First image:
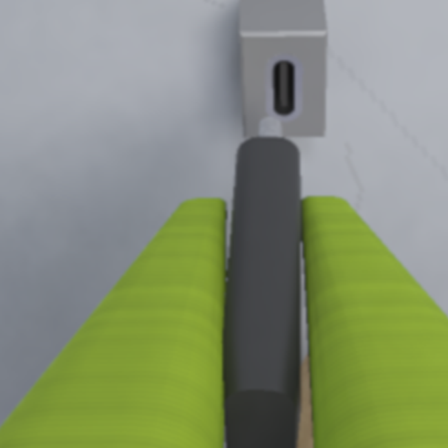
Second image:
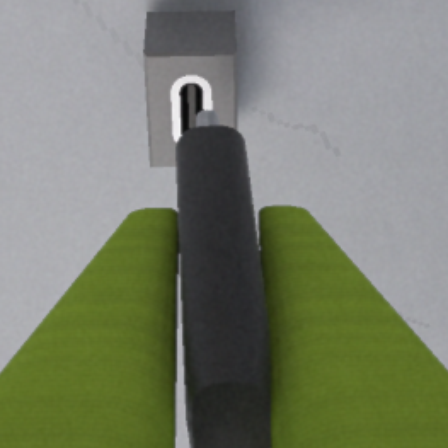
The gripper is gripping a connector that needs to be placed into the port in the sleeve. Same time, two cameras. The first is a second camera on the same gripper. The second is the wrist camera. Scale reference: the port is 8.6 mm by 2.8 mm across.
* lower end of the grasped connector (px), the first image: (270, 143)
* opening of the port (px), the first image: (284, 88)
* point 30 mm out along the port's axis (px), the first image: (293, 274)
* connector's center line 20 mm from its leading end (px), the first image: (265, 273)
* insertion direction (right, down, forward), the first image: [0.00, -0.52, 0.85]
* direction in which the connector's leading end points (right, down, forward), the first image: [0.04, -0.53, 0.85]
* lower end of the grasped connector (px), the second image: (208, 139)
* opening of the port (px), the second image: (192, 112)
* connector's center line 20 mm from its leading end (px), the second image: (218, 270)
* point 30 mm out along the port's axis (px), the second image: (189, 305)
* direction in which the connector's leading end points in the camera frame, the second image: [-0.04, -0.48, 0.87]
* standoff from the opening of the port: 8 mm
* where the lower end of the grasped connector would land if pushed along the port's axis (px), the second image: (207, 97)
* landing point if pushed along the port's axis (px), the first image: (269, 102)

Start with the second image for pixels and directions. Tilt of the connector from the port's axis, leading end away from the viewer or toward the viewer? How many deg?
0 degrees

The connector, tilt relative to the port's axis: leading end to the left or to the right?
left

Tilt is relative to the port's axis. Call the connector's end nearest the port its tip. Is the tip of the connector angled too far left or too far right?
Too far left

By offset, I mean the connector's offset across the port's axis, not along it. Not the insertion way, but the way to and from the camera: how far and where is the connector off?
2 mm too close to the camera

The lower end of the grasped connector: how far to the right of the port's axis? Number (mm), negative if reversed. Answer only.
2

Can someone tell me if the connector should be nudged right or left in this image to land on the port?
It should be nudged left.

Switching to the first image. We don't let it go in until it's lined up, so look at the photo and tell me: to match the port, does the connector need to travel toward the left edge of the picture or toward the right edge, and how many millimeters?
Toward the right edge, 2 mm

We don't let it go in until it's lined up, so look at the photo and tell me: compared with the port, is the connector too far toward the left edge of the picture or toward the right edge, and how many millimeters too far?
Toward the left edge, 2 mm
